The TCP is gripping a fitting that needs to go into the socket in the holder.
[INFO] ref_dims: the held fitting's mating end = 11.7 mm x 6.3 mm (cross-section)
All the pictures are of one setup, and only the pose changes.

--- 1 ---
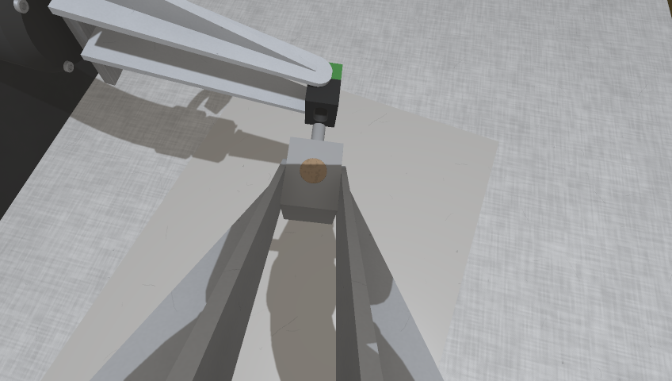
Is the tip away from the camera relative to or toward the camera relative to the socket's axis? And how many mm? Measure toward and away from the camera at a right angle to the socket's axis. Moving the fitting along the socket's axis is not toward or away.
0.0 mm
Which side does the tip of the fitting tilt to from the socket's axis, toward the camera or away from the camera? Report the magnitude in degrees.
0 deg
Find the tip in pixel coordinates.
[318, 128]

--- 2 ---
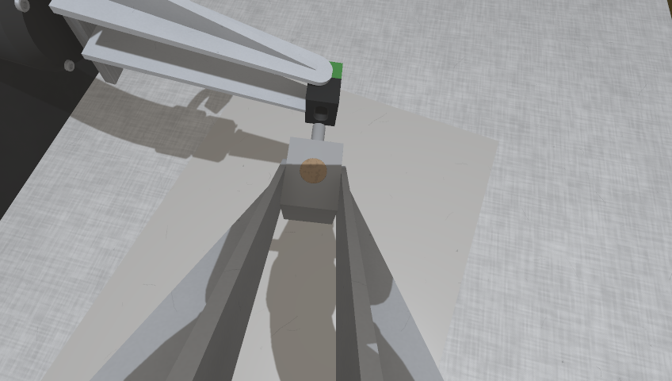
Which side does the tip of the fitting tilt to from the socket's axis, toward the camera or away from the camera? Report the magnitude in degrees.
0 deg
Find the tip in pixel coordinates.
[318, 128]

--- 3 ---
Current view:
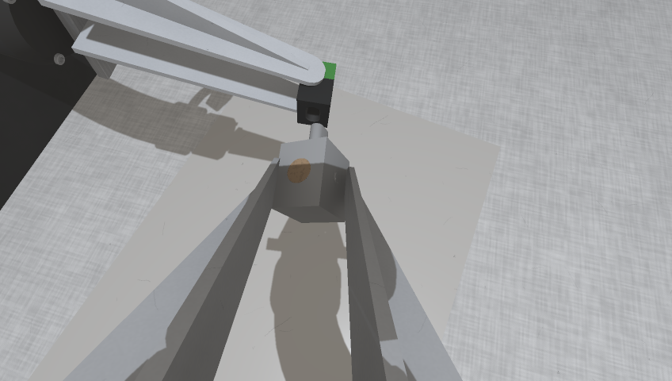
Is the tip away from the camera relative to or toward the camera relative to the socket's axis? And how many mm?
1.4 mm away
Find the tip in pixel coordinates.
[319, 129]

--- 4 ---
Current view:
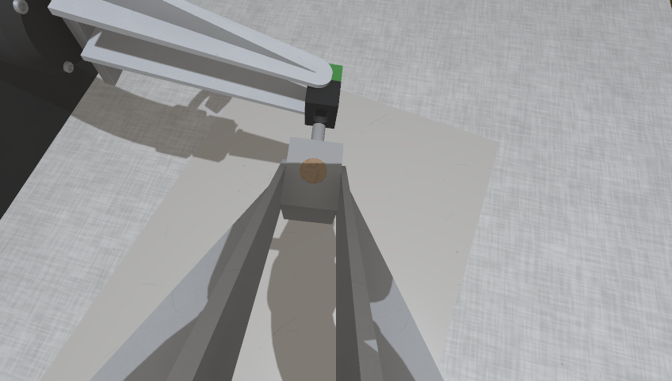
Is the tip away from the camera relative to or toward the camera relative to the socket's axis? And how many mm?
0.0 mm
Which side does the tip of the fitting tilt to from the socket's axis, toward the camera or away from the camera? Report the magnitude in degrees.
0 deg
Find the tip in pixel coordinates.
[318, 128]

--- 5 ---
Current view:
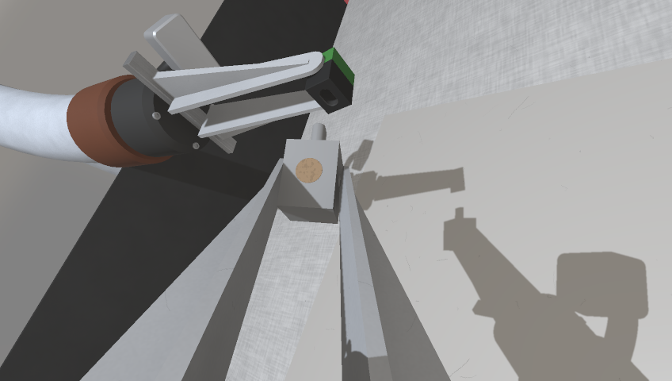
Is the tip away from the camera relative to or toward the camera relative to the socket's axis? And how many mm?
1.9 mm toward
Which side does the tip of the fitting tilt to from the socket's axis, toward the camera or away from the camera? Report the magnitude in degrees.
9 deg toward
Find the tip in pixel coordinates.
[319, 129]
